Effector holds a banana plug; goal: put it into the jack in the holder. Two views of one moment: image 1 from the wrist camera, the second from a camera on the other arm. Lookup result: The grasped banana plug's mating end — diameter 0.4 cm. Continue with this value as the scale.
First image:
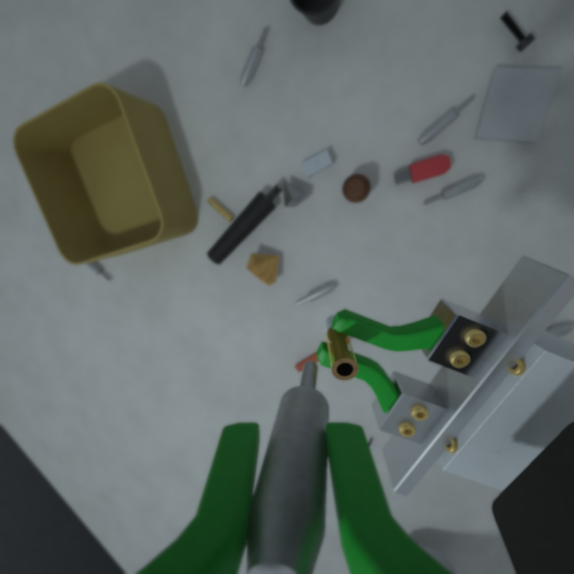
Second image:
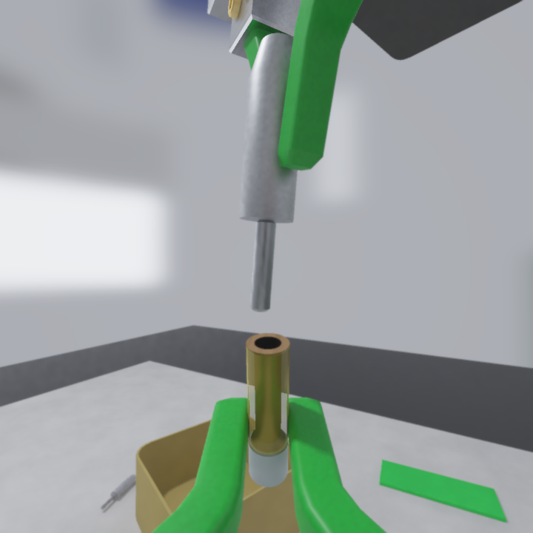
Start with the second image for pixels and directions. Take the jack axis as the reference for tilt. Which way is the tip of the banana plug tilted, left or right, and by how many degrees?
Left, 4.5 degrees
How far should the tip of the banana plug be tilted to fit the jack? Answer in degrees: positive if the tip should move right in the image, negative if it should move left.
+4.5°
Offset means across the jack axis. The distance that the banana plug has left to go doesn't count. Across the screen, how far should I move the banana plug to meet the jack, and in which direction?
1 mm to the right
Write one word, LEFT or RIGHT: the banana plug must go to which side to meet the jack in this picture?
RIGHT
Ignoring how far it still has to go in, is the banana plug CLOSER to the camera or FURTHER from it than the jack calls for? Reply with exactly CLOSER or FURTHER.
FURTHER
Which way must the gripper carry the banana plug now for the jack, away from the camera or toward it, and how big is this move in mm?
Toward the camera, 10 mm.
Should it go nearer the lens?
Yes
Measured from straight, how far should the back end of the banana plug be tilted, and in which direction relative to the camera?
9.0°, toward the camera
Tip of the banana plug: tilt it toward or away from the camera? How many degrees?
Away, 9.0°
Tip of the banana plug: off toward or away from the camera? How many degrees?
Toward, 9.0°
